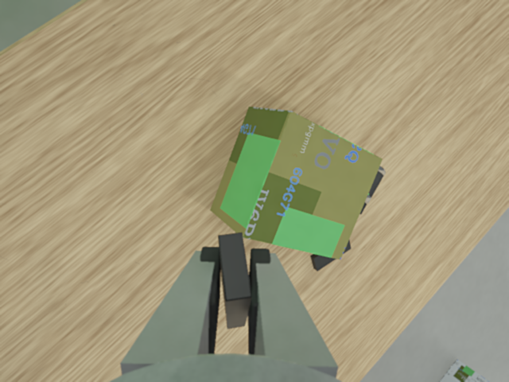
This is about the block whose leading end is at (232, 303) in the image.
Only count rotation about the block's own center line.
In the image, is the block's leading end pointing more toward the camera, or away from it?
away
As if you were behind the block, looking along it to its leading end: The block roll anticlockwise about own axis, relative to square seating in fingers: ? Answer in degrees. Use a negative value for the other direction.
10
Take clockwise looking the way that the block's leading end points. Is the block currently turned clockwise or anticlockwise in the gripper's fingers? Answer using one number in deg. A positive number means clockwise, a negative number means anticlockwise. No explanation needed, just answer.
-10
